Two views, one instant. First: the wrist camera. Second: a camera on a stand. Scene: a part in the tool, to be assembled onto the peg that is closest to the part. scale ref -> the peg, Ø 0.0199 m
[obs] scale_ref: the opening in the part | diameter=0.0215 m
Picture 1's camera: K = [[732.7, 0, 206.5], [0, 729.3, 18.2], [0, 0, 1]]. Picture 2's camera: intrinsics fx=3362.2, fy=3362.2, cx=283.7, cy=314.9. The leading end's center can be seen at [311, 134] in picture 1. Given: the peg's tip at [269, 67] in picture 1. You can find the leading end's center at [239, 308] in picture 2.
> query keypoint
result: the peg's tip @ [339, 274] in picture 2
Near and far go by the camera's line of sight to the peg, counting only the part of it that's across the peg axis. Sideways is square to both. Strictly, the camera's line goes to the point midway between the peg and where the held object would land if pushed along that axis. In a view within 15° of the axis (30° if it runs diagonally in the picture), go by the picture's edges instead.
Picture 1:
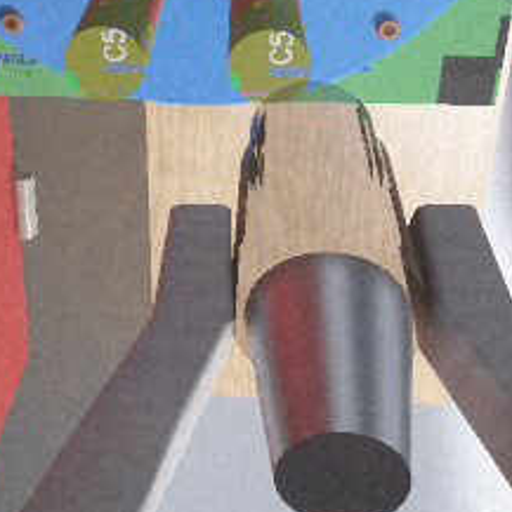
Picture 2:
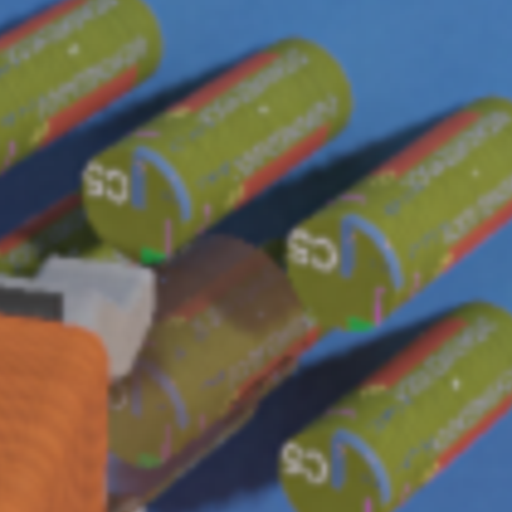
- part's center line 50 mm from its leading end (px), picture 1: [328, 324]
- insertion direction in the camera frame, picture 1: [0.04, -0.40, 0.92]
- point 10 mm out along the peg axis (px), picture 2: [306, 300]
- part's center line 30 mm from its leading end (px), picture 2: [120, 400]
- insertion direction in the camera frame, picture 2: [0.53, -0.41, 0.74]
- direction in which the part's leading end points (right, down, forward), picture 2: [0.55, -0.44, 0.71]
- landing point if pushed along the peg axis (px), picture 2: [341, 232]
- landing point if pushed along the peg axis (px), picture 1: [300, 67]
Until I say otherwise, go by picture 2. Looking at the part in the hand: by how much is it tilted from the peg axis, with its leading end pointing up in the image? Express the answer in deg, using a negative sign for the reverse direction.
1
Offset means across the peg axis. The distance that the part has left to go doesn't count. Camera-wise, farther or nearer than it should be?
Nearer
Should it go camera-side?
No.
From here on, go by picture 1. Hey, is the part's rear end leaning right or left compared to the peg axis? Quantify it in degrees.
left, 2 degrees
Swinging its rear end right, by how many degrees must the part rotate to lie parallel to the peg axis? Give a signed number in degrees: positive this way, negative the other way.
2
